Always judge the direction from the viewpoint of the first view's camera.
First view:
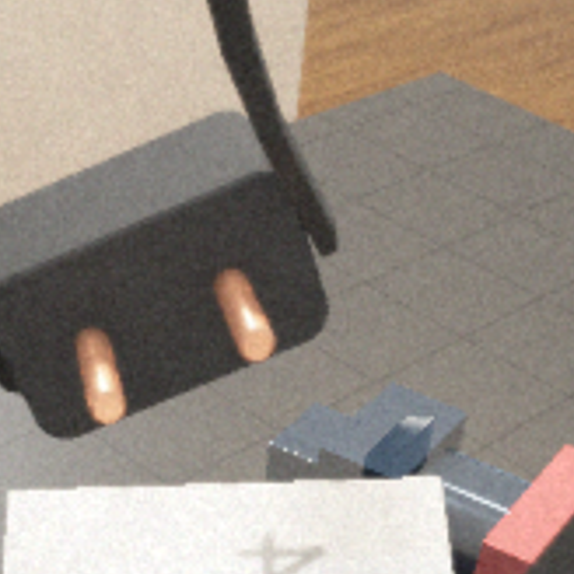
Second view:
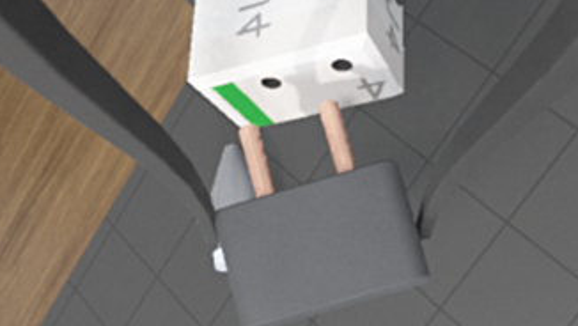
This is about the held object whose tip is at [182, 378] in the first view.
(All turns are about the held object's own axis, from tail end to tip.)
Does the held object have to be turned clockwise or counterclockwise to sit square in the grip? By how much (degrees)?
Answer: 7.7° counterclockwise
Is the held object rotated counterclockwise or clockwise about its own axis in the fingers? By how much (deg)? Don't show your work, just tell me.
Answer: 7.7° clockwise
